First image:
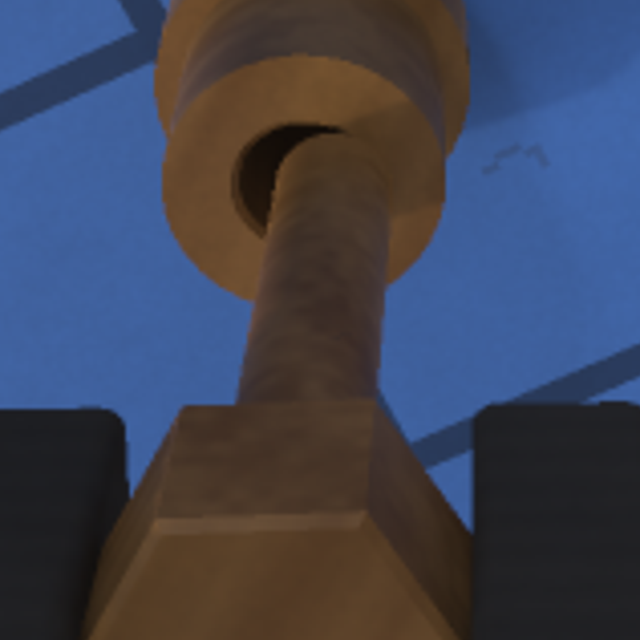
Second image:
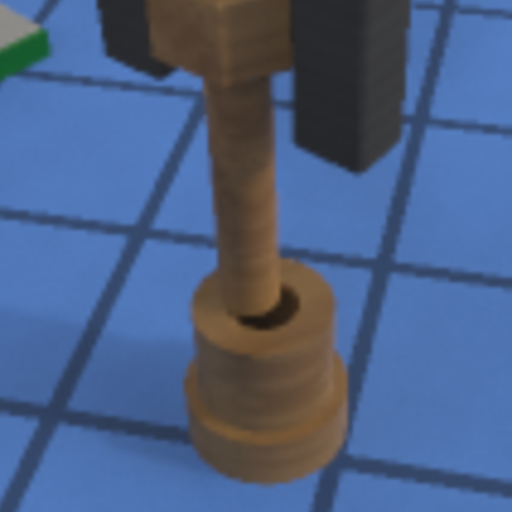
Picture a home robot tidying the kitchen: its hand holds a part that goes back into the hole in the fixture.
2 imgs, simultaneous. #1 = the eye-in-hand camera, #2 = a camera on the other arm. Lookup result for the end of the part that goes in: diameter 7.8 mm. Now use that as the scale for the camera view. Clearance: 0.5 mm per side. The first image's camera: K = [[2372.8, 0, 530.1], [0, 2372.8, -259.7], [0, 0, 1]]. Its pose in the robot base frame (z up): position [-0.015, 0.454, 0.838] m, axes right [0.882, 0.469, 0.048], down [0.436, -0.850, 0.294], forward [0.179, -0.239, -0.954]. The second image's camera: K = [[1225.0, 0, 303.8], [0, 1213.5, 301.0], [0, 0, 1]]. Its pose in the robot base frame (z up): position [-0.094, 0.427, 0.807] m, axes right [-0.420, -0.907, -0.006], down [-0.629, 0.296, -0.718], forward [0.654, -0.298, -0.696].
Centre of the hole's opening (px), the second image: (263, 303)
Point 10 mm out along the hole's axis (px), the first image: (297, 260)
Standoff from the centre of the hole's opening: 0.001 m
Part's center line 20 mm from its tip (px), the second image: (243, 180)
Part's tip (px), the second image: (249, 294)

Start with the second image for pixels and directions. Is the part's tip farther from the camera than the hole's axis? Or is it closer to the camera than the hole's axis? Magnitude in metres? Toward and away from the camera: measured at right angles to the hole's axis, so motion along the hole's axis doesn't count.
0.001 m farther

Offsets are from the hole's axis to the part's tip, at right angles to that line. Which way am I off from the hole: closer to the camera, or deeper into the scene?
Deeper into the scene.
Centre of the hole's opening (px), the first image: (303, 185)

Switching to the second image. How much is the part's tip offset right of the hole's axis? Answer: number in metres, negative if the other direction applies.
-0.002
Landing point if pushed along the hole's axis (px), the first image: (335, 183)
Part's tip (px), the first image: (334, 187)
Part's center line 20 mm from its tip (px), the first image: (315, 339)
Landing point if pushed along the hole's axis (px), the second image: (250, 297)
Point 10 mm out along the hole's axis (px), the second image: (260, 247)

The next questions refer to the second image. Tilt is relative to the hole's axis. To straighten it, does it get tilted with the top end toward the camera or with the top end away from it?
Top away

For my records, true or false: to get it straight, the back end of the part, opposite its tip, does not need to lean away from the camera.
False

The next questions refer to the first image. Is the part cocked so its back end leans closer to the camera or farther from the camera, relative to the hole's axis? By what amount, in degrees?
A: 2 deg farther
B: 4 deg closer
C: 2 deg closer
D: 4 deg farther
C
